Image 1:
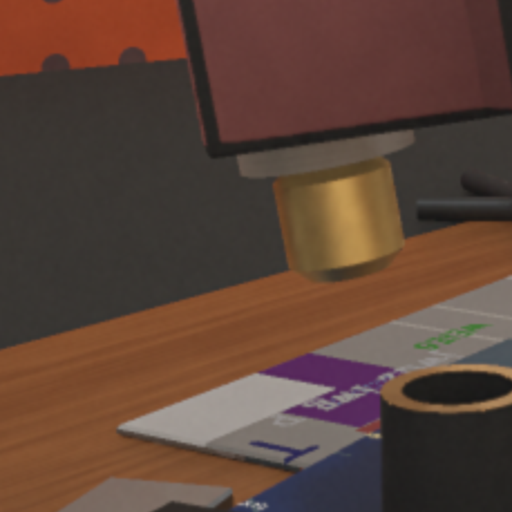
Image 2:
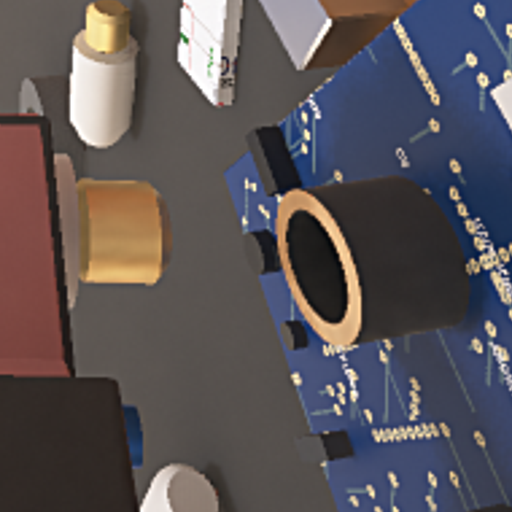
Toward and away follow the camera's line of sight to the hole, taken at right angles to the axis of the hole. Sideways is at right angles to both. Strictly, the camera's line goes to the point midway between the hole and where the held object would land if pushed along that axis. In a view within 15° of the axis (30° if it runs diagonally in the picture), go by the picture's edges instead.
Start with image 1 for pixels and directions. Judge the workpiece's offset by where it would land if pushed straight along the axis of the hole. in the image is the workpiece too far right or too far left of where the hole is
too far left
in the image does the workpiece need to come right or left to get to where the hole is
right
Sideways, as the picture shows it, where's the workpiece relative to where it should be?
Too far left
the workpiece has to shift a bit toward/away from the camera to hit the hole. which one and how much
away, 3.6 mm
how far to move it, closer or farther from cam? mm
farther, 3.6 mm
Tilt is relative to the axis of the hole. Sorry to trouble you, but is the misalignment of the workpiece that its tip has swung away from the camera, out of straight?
No
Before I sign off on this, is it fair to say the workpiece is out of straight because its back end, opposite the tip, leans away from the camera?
Yes
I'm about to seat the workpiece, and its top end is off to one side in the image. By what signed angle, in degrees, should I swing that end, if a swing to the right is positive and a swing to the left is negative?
9°
